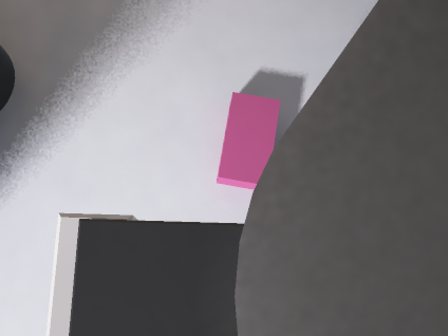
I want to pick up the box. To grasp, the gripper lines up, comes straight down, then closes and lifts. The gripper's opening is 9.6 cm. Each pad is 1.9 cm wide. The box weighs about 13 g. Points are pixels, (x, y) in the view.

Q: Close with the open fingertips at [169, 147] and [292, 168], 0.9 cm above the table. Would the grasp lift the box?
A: Yes.
